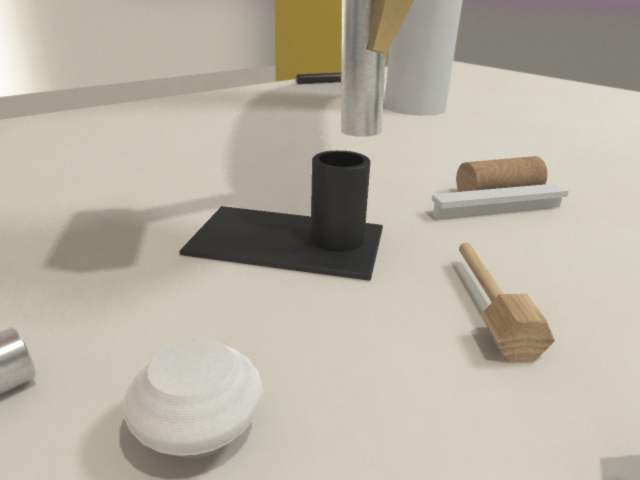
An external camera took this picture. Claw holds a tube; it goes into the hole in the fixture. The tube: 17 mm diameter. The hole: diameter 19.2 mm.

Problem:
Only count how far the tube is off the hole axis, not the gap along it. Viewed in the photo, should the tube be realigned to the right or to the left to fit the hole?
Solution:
Left
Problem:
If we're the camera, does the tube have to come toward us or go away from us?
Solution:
toward us
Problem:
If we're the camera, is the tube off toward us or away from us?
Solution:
away from us
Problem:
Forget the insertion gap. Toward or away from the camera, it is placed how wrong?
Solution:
Too far away from the camera
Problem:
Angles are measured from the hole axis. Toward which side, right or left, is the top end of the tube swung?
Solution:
left
